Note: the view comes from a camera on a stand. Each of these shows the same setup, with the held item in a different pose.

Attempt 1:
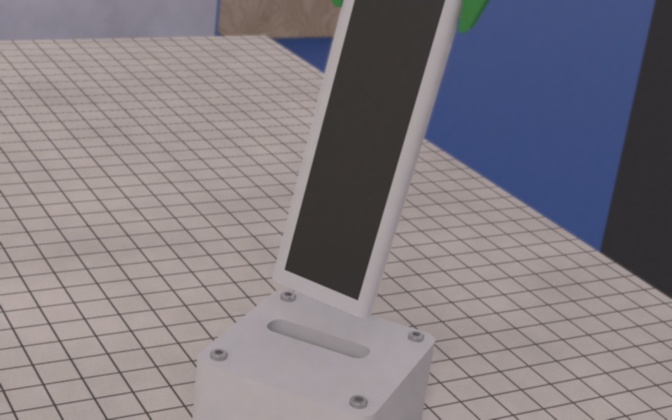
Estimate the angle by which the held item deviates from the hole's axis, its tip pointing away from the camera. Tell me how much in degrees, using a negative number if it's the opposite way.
1
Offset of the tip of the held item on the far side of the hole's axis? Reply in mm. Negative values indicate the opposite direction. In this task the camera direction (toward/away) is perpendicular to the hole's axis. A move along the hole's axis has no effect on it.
2.9
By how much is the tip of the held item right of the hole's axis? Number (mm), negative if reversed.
-0.5
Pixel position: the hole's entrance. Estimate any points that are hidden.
(318, 338)
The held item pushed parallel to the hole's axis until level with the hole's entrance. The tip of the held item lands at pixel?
(316, 333)

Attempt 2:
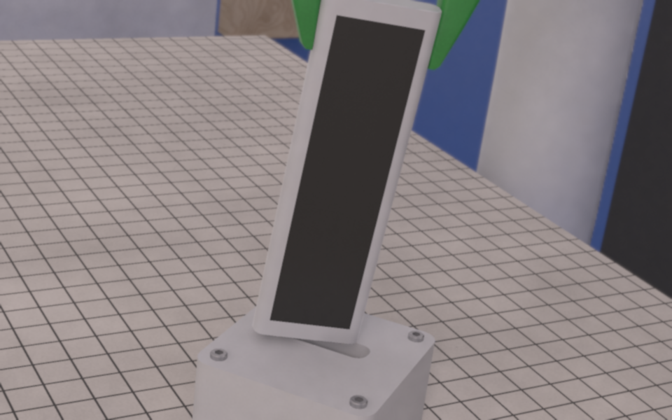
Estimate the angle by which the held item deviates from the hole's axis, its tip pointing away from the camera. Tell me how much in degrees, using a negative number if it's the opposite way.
2
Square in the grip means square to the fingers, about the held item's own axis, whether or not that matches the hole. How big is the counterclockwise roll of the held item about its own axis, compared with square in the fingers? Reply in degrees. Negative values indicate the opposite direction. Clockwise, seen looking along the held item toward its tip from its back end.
0
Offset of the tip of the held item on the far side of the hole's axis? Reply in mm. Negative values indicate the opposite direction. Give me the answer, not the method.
-0.5
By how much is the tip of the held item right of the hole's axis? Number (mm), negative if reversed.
-3.9
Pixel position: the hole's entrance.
(318, 338)
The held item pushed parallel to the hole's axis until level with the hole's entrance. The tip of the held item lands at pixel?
(304, 337)

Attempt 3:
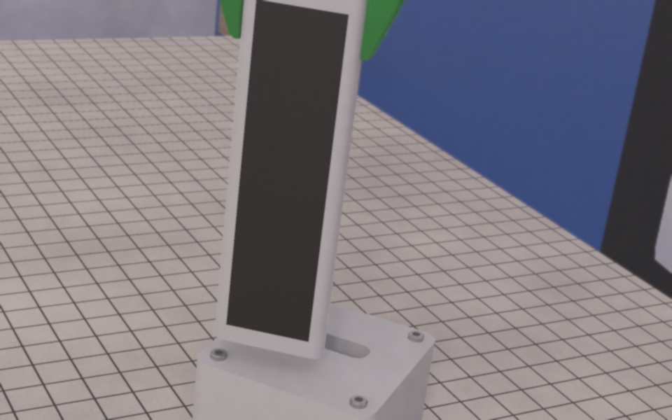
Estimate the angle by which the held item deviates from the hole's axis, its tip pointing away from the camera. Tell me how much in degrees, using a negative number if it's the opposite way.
0
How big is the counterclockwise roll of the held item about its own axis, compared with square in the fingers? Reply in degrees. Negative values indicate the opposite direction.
0
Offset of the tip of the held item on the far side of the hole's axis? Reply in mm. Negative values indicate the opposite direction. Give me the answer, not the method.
-14.8
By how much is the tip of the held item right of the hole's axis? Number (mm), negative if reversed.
-13.4
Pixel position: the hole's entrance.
(318, 338)
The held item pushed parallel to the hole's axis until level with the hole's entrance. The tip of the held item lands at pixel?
(267, 358)

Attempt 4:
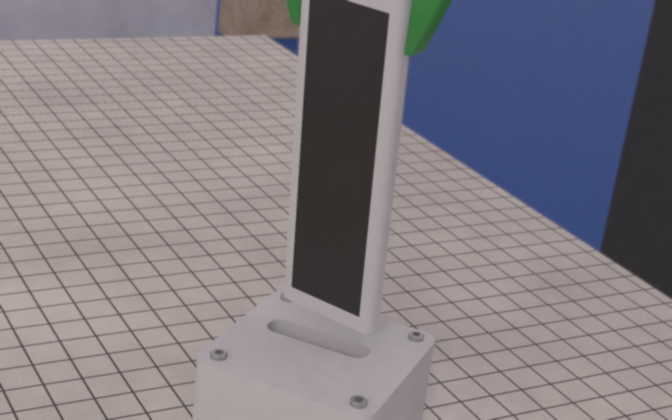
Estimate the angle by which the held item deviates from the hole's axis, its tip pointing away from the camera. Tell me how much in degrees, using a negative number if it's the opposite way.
8
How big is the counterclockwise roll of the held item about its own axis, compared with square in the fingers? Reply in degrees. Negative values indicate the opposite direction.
0
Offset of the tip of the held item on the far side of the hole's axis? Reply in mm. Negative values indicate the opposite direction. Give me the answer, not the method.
2.2
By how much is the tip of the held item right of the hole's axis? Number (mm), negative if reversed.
2.7
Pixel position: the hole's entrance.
(318, 338)
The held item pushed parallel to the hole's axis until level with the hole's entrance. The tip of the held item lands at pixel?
(327, 336)

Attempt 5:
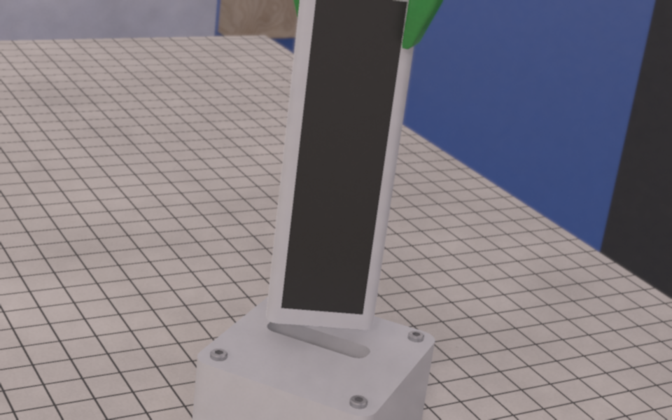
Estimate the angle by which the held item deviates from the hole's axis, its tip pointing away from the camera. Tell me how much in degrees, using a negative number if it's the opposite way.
0
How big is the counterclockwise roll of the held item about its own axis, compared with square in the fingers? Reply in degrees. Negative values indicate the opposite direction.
27
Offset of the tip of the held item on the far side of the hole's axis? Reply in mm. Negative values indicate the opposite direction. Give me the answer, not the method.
-0.4
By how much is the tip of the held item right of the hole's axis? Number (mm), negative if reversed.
-0.2
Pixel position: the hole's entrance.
(318, 338)
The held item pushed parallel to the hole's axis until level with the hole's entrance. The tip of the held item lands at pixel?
(317, 339)

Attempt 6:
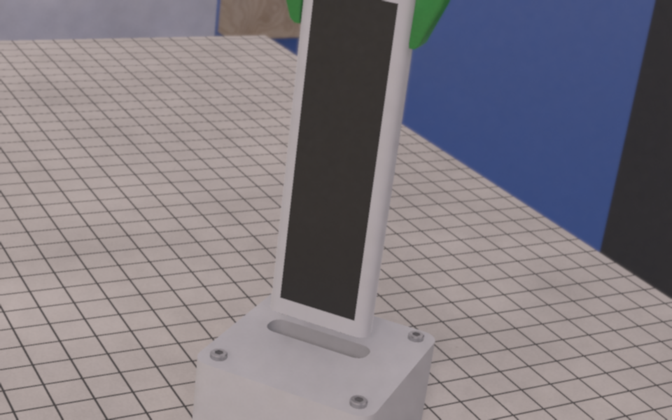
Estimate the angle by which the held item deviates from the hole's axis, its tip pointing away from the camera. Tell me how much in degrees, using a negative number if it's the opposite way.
0
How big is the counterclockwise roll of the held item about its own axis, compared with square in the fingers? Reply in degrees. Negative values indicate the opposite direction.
0
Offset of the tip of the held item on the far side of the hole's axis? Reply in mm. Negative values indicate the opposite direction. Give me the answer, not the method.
0.0
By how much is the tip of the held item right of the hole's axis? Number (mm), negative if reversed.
0.0
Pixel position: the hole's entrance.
(318, 338)
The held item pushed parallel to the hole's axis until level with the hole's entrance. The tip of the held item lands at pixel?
(318, 338)

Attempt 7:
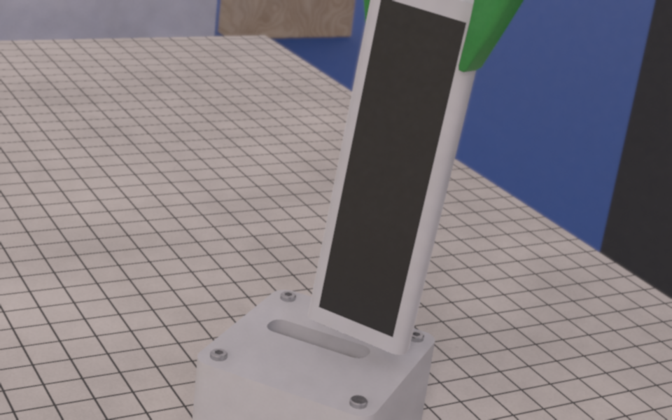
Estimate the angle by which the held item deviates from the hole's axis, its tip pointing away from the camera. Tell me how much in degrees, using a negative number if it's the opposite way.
1
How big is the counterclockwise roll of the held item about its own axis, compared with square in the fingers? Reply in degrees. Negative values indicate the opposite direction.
19
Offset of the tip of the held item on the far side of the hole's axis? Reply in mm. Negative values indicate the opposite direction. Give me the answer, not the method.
-5.2
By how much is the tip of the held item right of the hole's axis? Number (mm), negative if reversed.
10.9
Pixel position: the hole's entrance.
(318, 338)
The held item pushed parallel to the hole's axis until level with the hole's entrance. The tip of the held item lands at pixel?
(354, 352)

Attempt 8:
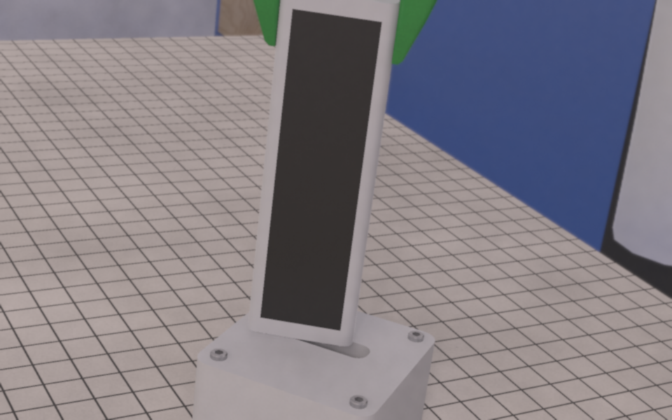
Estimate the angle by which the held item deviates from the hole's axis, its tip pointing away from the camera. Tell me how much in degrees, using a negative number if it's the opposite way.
0
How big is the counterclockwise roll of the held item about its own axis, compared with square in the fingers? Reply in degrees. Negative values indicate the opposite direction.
0
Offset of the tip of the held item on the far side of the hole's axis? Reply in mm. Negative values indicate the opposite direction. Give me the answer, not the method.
1.3
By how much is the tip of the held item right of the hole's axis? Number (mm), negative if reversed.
-5.2
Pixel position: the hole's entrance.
(318, 338)
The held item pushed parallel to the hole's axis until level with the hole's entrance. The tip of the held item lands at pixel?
(300, 334)
